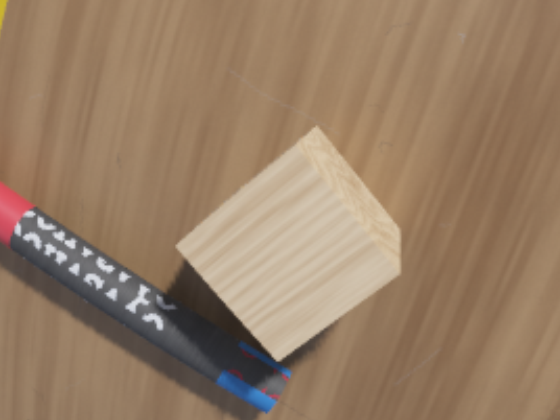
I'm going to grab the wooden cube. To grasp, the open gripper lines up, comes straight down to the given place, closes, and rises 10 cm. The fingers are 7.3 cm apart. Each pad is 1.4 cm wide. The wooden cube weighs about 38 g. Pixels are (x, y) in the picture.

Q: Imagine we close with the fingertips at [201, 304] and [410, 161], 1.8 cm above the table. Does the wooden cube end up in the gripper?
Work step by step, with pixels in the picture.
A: Way in: clear.
The fingers overlap it by 2.1 cm from their tips.
Width at the pads: 4.0 cm
Once gripped, the pads press on it head-on.
Weight: about 38 g
Center of mass: [297, 236], 0.1 cm horizontally from the middle of where it's gripped
The pads can hold that.
Answer: Yes.
